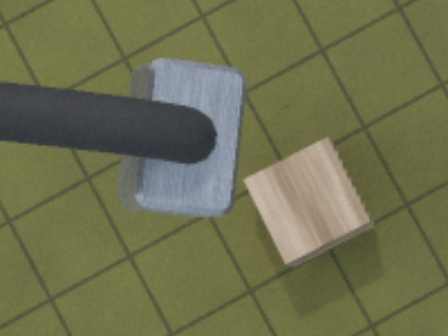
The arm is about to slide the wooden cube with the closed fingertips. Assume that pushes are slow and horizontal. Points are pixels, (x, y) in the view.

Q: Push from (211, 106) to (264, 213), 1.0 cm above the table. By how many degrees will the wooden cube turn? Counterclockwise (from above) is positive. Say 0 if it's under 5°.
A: 30
